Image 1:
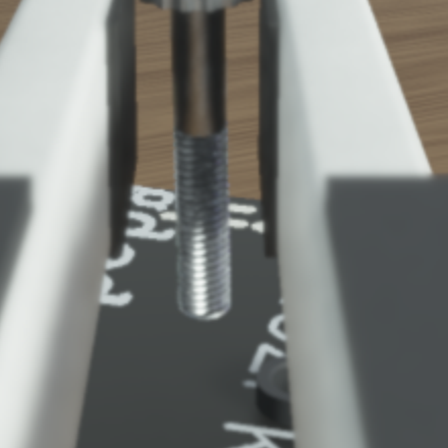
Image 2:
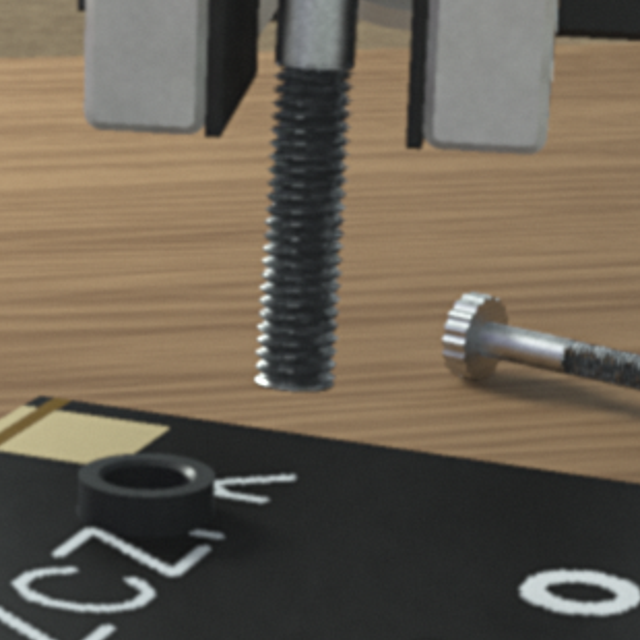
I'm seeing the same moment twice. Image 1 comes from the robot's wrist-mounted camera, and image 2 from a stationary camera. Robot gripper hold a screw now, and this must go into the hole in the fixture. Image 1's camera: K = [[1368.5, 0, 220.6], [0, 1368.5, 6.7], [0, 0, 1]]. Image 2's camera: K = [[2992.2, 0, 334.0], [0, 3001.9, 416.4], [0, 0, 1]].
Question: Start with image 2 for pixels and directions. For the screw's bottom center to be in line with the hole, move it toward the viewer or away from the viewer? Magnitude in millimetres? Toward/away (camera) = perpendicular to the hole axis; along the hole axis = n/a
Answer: Away, 2.9 mm
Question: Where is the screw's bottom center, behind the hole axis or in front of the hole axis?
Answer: In front
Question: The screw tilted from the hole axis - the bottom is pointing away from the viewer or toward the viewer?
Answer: Toward
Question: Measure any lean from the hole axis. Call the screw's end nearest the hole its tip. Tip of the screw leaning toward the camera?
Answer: Yes
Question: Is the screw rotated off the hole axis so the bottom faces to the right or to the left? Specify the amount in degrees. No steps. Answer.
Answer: Left, 1.5°
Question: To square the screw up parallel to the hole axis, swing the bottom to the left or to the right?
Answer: Right
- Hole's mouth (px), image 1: [300, 377]
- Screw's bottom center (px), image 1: [204, 305]
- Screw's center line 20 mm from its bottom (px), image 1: [200, 150]
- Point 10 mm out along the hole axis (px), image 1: [302, 298]
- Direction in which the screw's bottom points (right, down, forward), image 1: [0.01, 0.92, 0.39]
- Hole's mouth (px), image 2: [146, 474]
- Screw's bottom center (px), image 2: [294, 385]
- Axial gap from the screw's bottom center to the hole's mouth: 8.1 mm
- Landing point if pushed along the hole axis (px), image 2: [290, 491]
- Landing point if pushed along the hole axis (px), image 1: [204, 369]
